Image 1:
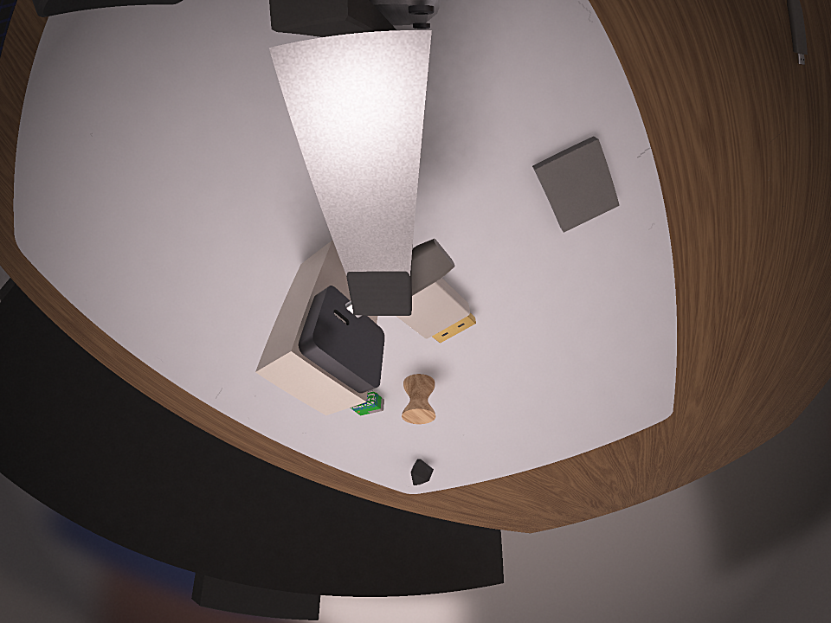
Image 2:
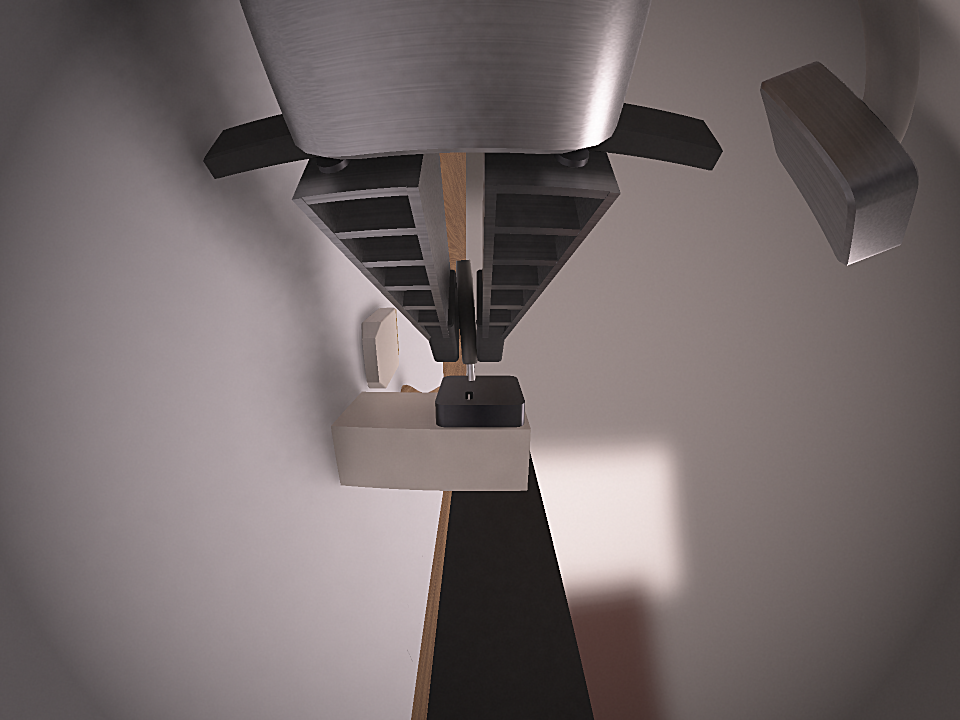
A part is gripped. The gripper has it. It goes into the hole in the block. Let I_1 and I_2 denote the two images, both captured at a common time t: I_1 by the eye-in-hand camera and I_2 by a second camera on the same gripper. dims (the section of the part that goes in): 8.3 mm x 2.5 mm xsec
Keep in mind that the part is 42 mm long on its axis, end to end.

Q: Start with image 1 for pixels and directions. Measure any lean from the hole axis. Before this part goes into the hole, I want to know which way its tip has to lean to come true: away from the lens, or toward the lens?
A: Away from the lens

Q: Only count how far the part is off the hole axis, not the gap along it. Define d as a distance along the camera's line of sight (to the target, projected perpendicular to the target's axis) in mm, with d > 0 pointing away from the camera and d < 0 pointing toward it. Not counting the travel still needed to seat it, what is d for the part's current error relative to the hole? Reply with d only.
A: -1

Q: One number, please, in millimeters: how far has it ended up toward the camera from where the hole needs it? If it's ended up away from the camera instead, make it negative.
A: +1 mm

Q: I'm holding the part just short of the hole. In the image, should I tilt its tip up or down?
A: Up
